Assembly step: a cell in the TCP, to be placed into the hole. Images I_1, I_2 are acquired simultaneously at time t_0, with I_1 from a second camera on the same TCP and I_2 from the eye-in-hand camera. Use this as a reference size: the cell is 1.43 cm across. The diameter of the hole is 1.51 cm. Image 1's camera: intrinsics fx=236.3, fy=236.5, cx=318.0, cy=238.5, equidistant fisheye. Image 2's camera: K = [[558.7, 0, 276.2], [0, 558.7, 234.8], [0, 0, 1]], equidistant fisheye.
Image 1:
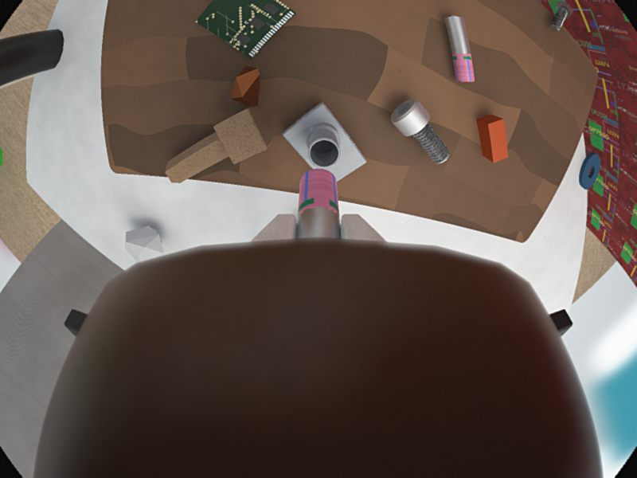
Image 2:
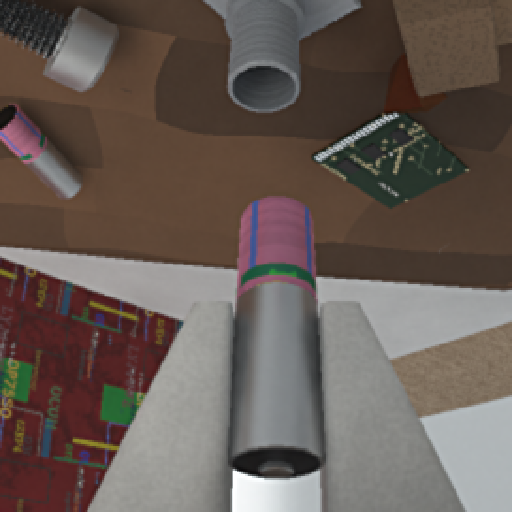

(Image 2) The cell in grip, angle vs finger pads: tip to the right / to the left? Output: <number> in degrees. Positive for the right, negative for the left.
0
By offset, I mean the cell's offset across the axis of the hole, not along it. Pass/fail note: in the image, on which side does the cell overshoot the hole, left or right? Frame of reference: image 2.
Right
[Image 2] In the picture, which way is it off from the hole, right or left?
right
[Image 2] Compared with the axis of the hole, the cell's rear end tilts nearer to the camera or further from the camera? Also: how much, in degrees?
13 deg nearer
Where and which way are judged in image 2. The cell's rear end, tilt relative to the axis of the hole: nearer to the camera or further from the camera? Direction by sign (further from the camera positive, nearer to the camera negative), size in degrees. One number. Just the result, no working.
-13
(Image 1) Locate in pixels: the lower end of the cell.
[318, 182]
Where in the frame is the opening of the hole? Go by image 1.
[324, 153]
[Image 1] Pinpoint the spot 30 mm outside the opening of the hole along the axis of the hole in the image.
[325, 175]
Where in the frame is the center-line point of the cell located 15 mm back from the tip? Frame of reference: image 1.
[318, 209]
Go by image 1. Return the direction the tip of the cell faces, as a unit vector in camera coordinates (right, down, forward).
[0.00, -0.79, 0.62]
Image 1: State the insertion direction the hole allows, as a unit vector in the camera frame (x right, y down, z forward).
[0.00, -0.62, 0.78]
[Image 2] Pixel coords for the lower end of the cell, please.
[277, 221]
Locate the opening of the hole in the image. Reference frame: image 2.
[263, 88]
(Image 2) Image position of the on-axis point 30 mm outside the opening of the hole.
[261, 192]
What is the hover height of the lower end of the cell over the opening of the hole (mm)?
37.1
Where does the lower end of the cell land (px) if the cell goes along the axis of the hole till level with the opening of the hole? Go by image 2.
[276, 88]
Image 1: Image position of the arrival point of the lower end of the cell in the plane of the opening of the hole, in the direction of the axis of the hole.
[318, 153]
